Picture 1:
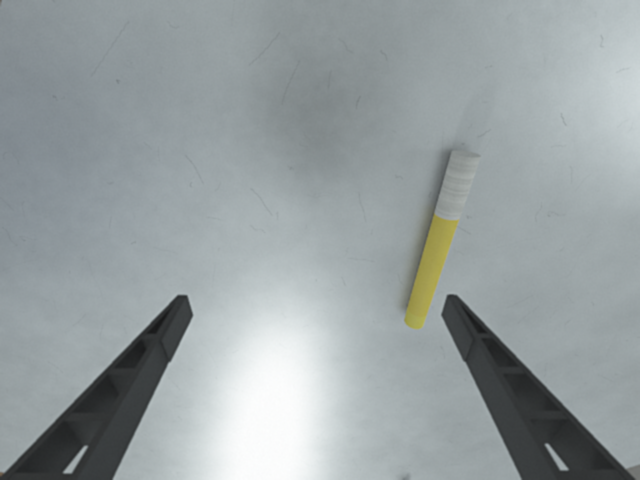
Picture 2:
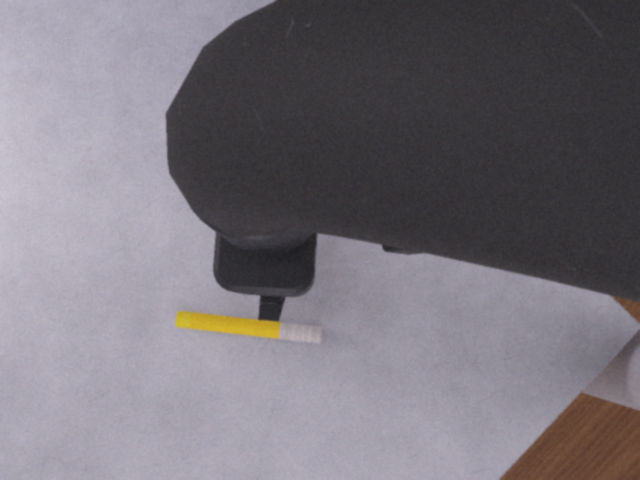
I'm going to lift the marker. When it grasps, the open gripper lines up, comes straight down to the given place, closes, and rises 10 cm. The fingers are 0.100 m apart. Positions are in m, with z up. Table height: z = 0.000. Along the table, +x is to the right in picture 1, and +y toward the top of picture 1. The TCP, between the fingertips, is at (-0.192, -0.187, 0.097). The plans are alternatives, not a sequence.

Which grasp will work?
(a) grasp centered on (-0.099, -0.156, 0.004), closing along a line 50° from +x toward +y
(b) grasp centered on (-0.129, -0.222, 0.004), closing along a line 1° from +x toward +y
(b)
